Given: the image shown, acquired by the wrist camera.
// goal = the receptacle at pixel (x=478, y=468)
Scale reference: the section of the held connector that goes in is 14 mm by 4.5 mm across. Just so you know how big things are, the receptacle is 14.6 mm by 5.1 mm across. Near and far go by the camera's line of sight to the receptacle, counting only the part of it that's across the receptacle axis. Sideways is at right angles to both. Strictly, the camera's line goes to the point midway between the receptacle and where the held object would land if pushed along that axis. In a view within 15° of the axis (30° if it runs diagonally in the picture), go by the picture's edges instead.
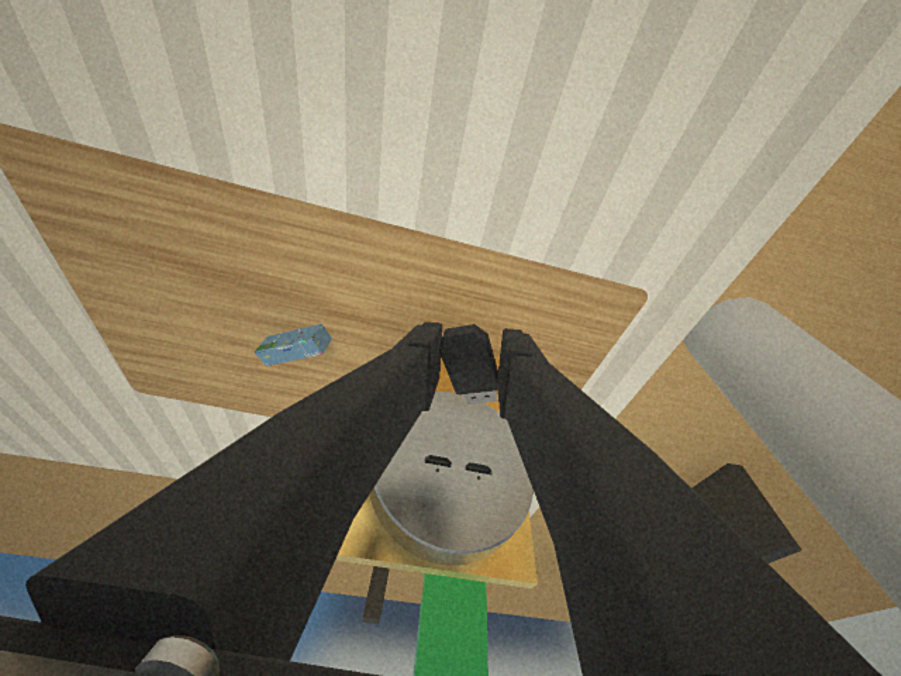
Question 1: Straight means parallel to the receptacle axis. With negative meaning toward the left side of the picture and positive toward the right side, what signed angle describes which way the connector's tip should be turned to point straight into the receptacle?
-28°
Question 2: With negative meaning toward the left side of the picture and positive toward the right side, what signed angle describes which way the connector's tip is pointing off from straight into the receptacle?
+28°
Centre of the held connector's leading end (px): (482, 399)
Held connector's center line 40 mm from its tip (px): (459, 331)
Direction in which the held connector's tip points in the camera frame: [0.27, 0.78, 0.56]
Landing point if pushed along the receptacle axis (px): (457, 452)
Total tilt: 30°
